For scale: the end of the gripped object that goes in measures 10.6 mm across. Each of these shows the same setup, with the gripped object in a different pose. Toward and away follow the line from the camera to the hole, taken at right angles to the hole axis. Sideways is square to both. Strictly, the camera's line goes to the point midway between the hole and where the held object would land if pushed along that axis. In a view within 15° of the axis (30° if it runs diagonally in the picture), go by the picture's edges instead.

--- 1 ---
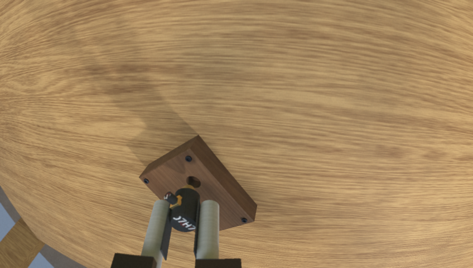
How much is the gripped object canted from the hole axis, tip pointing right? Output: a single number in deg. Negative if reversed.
-12.4
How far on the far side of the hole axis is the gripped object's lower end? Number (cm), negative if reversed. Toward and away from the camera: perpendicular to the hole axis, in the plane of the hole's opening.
-0.12
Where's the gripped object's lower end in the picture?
[188, 188]
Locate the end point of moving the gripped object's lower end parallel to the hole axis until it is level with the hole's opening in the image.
[192, 180]
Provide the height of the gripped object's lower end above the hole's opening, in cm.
0.88

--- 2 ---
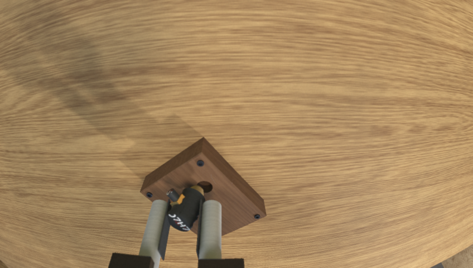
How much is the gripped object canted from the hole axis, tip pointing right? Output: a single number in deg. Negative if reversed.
18.5
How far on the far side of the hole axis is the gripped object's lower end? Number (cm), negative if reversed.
0.18
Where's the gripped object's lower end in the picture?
[198, 189]
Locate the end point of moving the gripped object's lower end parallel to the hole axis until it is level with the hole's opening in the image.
[198, 188]
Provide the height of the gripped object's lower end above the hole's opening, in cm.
0.14

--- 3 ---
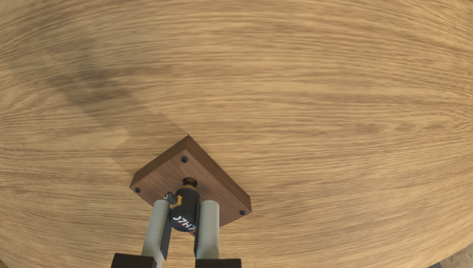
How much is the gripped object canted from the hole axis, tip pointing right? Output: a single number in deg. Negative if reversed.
0.0
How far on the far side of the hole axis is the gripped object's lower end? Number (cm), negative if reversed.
0.00
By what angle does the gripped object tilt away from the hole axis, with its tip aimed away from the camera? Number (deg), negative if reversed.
0.0
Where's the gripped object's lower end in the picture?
[188, 188]
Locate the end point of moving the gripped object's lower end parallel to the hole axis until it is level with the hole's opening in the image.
[189, 183]
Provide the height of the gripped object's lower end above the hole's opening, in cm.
0.59

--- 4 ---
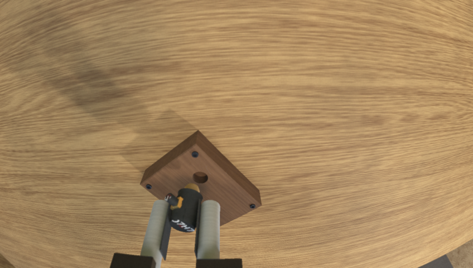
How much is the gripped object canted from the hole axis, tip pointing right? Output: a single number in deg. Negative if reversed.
6.4
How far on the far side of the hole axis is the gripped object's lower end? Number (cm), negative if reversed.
-0.08
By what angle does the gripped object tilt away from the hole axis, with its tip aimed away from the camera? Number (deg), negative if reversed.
-10.0
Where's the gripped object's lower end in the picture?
[192, 186]
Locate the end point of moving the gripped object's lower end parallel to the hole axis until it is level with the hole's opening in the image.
[194, 176]
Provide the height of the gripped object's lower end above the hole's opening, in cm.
1.10

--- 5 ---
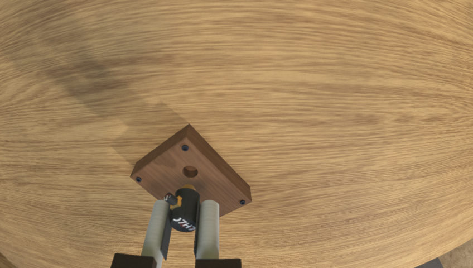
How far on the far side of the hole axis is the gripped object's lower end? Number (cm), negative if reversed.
0.41
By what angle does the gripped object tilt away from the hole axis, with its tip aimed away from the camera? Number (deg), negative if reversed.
-1.9
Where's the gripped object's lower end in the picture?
[188, 188]
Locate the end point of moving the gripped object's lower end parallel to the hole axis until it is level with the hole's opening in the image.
[190, 176]
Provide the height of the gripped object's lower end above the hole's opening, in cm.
1.20

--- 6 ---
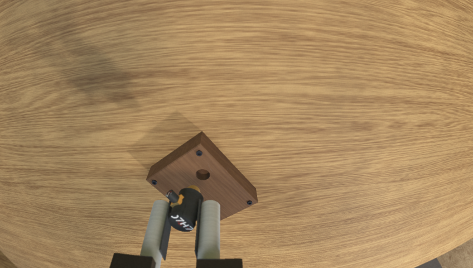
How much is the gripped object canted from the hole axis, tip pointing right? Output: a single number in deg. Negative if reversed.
9.8
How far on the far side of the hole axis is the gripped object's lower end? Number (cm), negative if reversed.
-0.68
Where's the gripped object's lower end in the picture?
[194, 189]
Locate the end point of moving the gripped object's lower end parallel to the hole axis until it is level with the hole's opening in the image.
[197, 167]
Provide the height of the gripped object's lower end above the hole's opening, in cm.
2.41

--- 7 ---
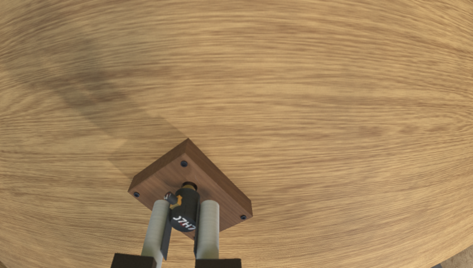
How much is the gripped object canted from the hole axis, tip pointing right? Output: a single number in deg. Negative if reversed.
0.0
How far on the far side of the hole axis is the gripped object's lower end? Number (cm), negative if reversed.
0.03
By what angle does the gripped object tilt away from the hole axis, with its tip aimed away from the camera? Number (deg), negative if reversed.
0.0
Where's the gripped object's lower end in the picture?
[188, 188]
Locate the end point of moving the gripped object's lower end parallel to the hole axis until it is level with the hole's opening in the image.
[188, 187]
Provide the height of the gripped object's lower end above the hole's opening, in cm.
0.12

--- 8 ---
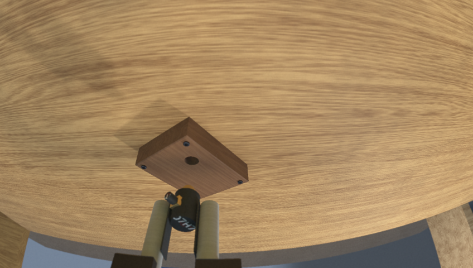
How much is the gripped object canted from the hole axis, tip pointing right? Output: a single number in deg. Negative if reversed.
3.4
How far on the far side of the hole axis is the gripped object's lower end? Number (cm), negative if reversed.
-0.38
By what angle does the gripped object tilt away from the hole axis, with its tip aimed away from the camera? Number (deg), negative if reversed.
17.4
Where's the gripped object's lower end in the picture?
[188, 188]
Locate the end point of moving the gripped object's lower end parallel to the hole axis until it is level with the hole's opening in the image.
[191, 157]
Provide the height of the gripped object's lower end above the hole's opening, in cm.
2.62
